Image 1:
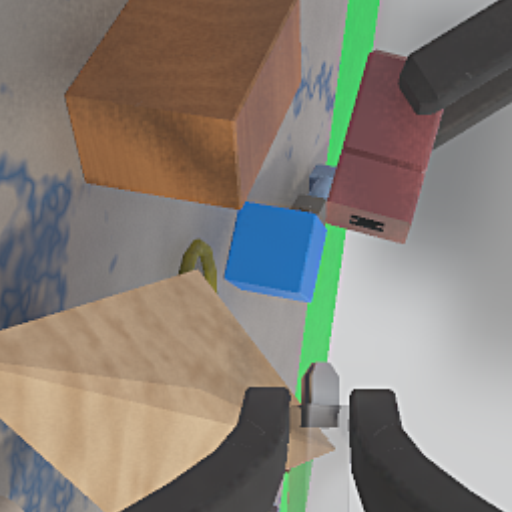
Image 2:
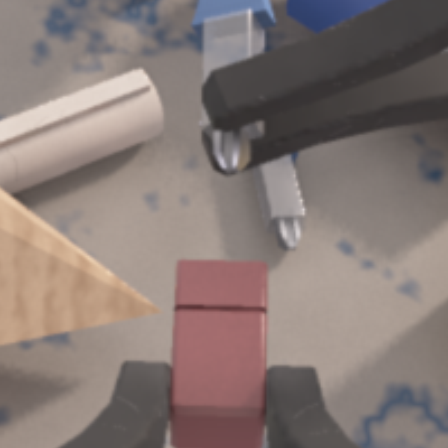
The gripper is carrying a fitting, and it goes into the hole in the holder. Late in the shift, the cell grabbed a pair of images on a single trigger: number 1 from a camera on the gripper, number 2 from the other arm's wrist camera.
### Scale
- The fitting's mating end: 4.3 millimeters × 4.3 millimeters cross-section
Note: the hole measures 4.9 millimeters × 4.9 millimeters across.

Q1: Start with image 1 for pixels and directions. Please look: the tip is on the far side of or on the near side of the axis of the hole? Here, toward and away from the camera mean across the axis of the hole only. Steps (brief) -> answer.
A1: Image 1: tip at (320, 362), hole at (366, 223)
Image 2: tip at (231, 169), hole at (221, 286)
Let g be the gap along the axis, d the offset away from image 1's camera, and s the offset to the right in image 1
s ≈ -1.0 mm
In image 1 it looks 21.2 mm out along the axis: 0.97 g + 0.26 d = 21.2
In image 2 it looks 1.0 mm across the axis (right is positive): -1.0 d - 0.03 s = 1.0
Solving: g = 22.1 mm, d = -1.0 mm
Answer: Near side
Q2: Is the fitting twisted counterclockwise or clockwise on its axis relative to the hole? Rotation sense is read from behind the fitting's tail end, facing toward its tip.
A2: Clockwise
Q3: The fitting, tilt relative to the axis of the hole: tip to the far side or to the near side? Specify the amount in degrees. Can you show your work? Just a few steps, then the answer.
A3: If it were straight, the fitting would be seen about 83° from end-on
It's seen about 84° from end-on
Its tail end leans 84 - 83 = 1° to the far side, so its tip points to the near side
Answer: 1° to the near side
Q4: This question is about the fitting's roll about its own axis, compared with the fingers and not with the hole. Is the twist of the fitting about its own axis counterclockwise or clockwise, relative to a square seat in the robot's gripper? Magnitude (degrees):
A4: 22° clockwise
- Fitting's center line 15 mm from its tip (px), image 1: (318, 464)
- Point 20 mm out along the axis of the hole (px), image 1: (331, 350)
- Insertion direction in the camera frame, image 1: [0.27, -0.96, 0.06]
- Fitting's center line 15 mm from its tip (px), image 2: (232, 82)
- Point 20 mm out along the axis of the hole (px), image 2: (224, 177)
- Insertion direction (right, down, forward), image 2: [-0.04, 0.88, -0.48]
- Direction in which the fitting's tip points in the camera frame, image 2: [-0.02, 0.97, -0.24]
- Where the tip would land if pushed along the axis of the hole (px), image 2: (228, 290)
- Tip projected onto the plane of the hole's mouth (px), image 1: (360, 219)
